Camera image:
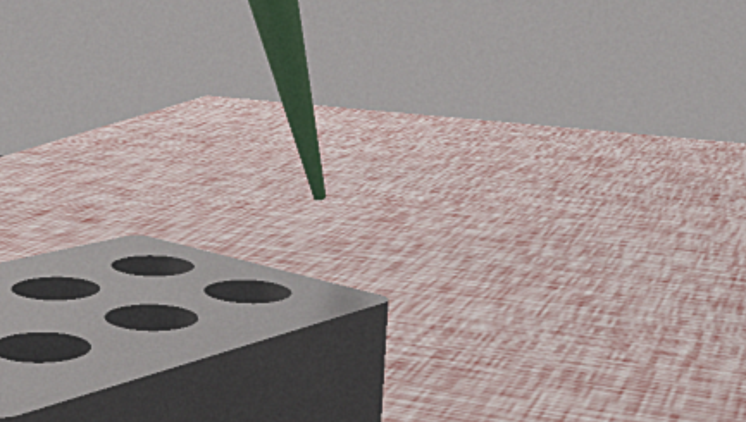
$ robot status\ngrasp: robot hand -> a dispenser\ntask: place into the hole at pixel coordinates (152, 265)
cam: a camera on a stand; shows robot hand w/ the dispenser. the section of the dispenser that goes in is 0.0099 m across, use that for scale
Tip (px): (320, 197)
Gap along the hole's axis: 11.6 mm
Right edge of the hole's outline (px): (194, 266)
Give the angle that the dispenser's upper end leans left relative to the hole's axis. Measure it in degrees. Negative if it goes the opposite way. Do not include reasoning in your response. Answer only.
15
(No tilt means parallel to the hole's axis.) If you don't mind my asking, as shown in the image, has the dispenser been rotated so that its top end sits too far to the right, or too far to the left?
Its top end sits 15° too far to the left.
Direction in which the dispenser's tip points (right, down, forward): [0.24, 0.85, 0.47]
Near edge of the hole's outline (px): (150, 276)
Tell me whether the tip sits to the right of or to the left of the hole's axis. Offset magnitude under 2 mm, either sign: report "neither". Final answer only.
Right
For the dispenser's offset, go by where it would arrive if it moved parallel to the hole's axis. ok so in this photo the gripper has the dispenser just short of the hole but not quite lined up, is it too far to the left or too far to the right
too far to the right
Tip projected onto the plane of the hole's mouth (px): (316, 269)
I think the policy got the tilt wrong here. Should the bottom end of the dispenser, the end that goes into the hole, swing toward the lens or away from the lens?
toward
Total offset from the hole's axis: 25.8 mm
